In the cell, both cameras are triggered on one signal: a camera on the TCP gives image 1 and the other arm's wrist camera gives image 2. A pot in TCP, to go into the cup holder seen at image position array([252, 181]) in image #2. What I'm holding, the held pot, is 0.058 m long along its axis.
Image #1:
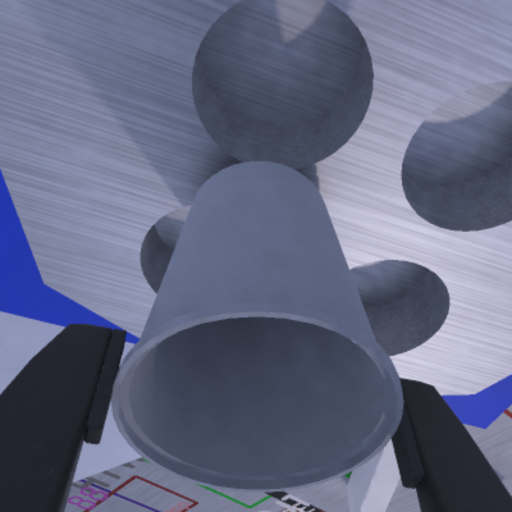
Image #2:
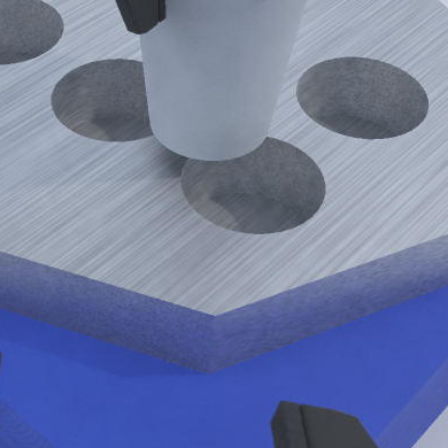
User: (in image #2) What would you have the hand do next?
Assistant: Shift the pot 13.6 mm right and 16.9 mm to the near side. Then push it straight in.
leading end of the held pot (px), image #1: [258, 222]
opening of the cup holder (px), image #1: [212, 264]
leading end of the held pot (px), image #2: [209, 120]
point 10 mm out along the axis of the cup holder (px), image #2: [256, 153]
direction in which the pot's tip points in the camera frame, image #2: [-0.01, 0.65, 0.76]
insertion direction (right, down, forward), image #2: [-0.01, 0.65, 0.76]
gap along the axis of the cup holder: 5.8 mm
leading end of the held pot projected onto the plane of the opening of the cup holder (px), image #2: [208, 136]
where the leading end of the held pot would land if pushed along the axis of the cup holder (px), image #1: [258, 209]
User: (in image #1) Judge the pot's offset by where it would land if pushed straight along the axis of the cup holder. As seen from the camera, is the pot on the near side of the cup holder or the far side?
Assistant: near
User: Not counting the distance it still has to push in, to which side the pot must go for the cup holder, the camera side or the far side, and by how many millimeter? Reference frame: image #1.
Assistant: To the far side, 18.6 mm.
